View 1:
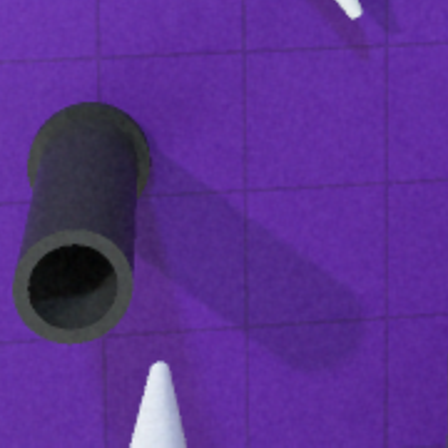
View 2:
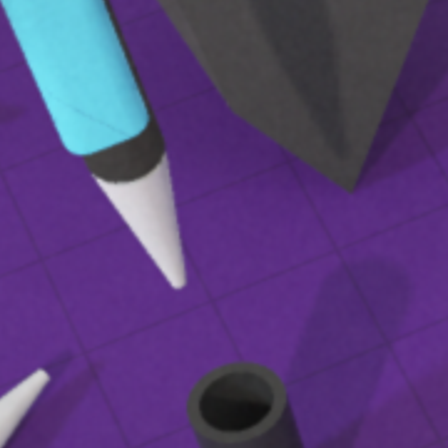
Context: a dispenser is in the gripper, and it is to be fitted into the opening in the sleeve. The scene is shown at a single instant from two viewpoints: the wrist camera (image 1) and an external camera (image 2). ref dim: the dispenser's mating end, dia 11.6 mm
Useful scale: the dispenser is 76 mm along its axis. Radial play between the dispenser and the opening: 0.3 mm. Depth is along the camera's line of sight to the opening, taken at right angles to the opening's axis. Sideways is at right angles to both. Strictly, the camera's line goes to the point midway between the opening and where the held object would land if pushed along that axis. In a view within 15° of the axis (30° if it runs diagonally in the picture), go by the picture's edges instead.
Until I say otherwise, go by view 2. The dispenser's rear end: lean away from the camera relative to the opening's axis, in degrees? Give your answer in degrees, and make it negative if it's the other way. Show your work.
If it were straight, the dispenser would be seen about 41° from end-on
It's seen about 40° from end-on
Its rear end leans 41 - 40 = 1° closer to the camera, so its tip points farther from the camera
Answer: -1
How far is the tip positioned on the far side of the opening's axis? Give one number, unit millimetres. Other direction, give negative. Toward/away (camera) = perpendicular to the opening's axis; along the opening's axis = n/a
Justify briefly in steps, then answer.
View 2: tip at (179, 281), opening at (236, 401)
View 1: tip at (159, 371), opening at (73, 287)
Let g be the gap along the axis, d the offset away from view 2's camera, and s the offset to the right in view 2
s ≈ -2.3 mm
In view 2 it looks 20.8 mm out along the axis: 0.63 g + 0.78 d = 20.8
In view 1 it looks 11.5 mm across the axis (right is positive): 1.0 d + 0.05 s = 11.5
Solving: g = 18.6 mm, d = 11.6 mm
Answer: 11.6
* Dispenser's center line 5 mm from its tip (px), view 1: (159, 400)
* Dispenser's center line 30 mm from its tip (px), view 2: (129, 160)
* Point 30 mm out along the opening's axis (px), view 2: (196, 285)
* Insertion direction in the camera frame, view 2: [0.05, 0.56, 0.83]
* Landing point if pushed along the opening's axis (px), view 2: (204, 353)
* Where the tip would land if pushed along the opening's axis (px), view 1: (159, 273)
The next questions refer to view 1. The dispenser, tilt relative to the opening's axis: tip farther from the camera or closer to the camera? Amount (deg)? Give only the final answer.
Farther, 2°
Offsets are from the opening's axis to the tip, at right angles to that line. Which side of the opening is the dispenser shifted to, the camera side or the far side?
The camera side, 2.1 mm.
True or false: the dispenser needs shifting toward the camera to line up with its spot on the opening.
False
